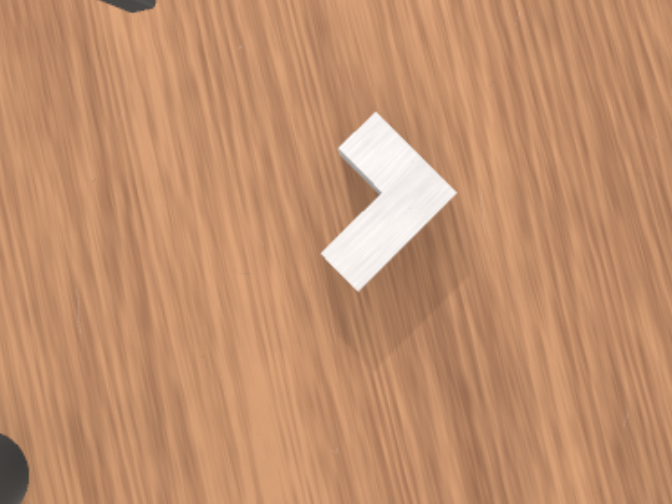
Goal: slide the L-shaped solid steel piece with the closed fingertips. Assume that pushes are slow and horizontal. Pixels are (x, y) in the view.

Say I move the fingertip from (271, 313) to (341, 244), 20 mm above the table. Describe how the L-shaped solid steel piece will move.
It slides along with almost no turn.
